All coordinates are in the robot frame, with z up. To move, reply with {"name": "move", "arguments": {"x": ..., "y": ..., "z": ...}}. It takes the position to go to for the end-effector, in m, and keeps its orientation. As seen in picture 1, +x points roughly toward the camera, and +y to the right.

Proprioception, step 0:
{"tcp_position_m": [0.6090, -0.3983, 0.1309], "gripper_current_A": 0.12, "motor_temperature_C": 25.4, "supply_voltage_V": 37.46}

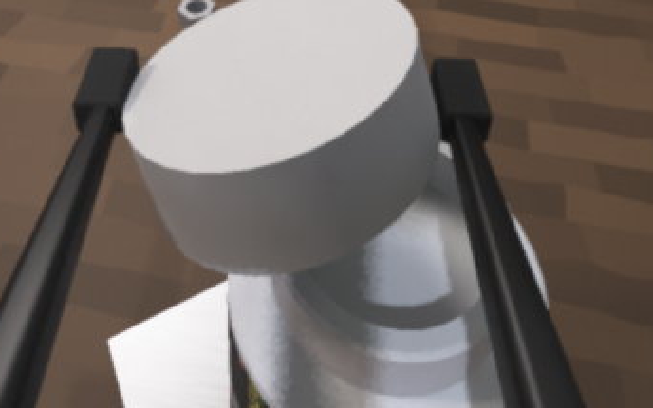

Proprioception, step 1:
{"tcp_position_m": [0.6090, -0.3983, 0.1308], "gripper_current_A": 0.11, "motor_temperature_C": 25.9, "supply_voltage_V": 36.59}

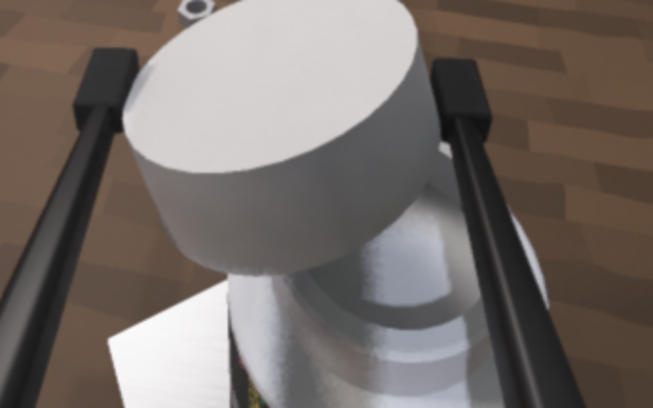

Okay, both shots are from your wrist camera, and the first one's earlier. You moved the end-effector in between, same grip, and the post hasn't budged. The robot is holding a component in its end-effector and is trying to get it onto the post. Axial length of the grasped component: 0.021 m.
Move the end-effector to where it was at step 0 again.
{"name": "move", "arguments": {"x": 0.6090, "y": -0.3983, "z": 0.1309}}
